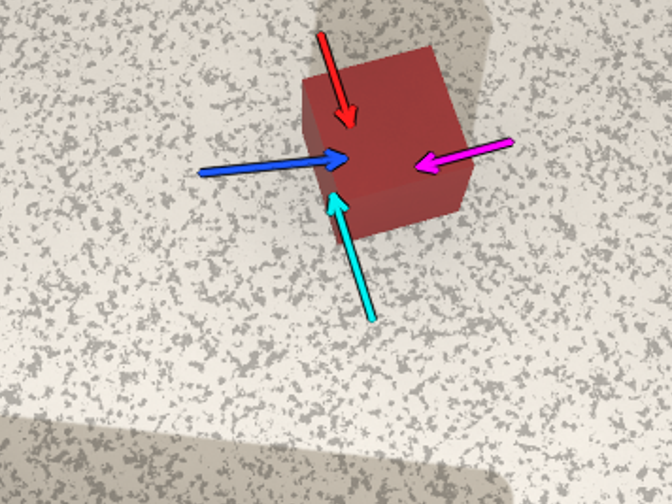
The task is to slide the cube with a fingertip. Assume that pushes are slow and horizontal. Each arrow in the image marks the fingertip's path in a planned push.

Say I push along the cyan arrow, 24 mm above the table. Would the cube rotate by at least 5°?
Yes.

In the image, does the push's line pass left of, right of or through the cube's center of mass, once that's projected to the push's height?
Left of it

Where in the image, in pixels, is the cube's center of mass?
(383, 147)

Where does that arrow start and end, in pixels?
From (372, 319) to (333, 196)
